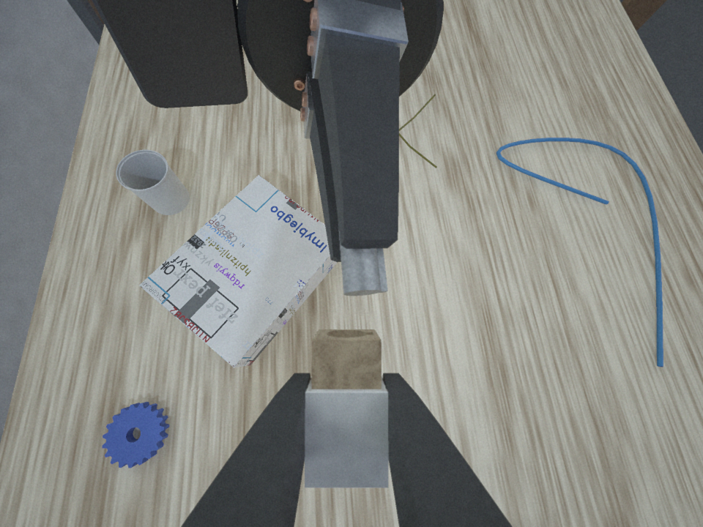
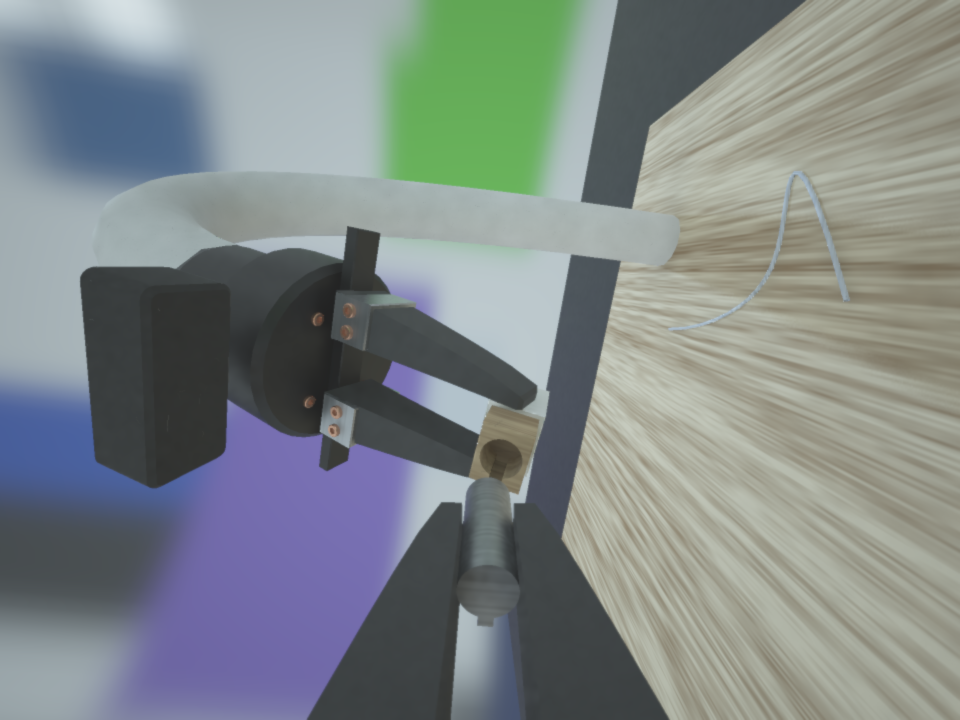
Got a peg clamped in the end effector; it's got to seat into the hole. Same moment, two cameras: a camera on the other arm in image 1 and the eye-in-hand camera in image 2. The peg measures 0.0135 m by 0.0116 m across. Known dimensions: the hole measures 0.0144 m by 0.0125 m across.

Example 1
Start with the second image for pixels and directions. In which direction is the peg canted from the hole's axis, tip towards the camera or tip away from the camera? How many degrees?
5° away
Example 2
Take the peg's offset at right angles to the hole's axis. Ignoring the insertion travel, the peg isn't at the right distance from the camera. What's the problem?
It's too far from the camera.
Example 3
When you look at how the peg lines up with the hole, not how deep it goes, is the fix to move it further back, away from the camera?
No
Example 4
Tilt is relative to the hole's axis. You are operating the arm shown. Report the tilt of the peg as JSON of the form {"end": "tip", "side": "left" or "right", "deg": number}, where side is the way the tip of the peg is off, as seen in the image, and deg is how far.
{"end": "tip", "side": "left", "deg": 11}
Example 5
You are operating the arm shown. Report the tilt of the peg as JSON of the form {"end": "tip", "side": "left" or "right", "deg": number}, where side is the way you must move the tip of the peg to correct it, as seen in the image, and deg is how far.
{"end": "tip", "side": "right", "deg": 11}
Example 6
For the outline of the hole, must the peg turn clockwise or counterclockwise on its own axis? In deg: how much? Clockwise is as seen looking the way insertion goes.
10° clockwise
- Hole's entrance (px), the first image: [346, 333]
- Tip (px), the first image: [362, 293]
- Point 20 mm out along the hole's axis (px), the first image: [346, 267]
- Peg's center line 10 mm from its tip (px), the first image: [359, 261]
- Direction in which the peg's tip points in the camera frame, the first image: [0.08, 0.97, -0.24]
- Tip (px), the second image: [487, 497]
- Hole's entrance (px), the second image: [500, 459]
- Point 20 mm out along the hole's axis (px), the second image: [486, 499]
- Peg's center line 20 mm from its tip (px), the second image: [487, 550]
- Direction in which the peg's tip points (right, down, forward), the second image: [0.04, -0.22, 0.98]
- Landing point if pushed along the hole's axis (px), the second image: [496, 473]
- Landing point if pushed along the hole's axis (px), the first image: [362, 333]
